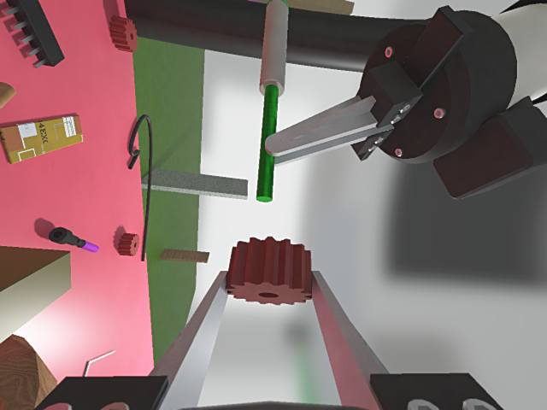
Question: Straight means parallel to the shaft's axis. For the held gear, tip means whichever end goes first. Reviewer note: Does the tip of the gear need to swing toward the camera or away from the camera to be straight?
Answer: The tip needs to swing 14.6° toward the camera.
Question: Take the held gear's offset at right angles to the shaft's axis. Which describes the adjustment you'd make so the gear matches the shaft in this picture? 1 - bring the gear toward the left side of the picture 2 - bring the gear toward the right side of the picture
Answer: 1
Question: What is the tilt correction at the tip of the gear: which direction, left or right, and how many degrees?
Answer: Left, 1.5°
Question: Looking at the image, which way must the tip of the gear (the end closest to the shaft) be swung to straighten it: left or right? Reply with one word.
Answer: left
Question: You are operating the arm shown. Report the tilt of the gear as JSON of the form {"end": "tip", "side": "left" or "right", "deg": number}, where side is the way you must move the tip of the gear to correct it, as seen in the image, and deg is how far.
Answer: {"end": "tip", "side": "left", "deg": 1.5}
